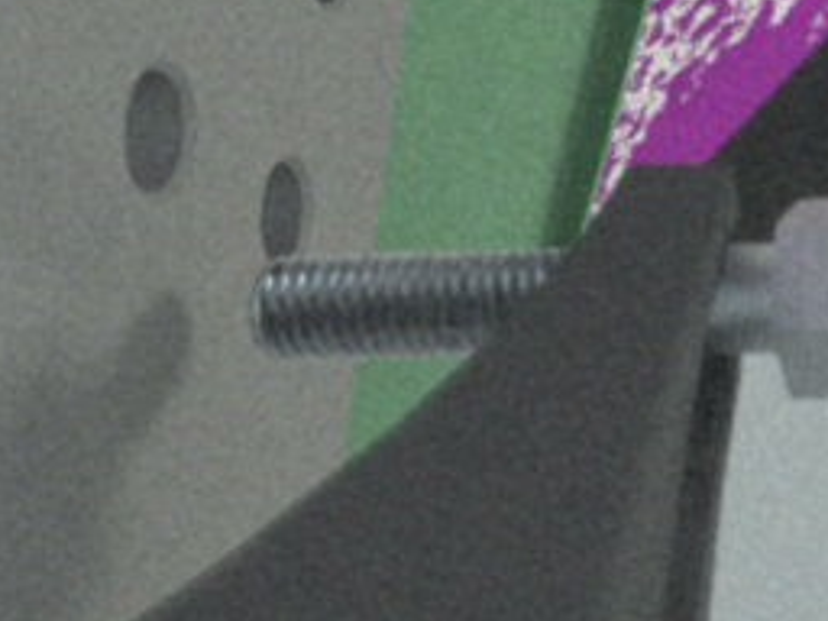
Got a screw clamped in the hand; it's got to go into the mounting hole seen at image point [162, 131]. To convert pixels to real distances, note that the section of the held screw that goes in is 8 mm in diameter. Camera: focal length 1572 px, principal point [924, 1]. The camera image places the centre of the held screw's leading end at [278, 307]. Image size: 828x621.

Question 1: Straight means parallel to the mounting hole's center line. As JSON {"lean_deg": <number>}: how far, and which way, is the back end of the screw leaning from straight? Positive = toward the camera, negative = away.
{"lean_deg": 8}
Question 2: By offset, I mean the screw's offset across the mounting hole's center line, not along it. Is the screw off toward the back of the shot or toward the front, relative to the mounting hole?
Toward the back
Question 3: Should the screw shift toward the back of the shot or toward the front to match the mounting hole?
Toward the front
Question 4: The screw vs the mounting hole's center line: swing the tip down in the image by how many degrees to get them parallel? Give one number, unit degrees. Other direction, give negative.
-1
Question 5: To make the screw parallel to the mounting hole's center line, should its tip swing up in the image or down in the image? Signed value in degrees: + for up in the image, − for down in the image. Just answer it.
1
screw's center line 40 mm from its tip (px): [792, 297]
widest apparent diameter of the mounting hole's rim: 123 px
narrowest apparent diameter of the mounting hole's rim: 63 px
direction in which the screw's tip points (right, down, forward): [-0.99, 0.05, 0.16]
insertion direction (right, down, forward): [-1.00, 0.01, 0.03]
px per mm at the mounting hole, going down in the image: 13.6
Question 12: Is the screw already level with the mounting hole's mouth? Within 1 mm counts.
no
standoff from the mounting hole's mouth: 7.1 mm
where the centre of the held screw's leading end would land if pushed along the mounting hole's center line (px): [185, 308]
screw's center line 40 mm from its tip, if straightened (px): [805, 305]
